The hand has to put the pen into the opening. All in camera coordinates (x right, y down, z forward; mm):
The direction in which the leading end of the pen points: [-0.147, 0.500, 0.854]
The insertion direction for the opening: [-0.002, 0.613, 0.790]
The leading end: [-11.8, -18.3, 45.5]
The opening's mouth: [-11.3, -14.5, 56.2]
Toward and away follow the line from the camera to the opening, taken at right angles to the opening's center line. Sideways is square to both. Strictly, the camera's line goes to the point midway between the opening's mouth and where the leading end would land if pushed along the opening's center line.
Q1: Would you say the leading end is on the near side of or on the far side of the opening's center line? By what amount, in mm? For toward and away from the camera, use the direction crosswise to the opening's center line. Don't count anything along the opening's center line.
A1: Near side, 3 mm
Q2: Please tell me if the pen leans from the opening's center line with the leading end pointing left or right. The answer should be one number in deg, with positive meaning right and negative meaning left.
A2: -6
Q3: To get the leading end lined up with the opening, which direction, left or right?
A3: Right
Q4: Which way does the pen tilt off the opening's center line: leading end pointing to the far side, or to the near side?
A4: Far side
